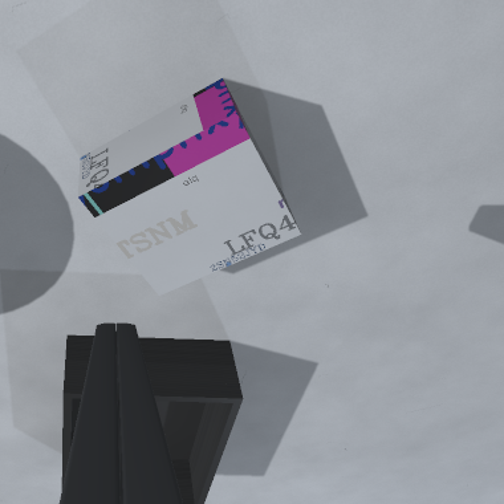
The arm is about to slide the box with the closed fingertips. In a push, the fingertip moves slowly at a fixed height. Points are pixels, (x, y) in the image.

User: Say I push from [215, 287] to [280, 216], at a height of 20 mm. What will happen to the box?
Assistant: It slides, and turns counterclockwise by about 20° (seen from above).
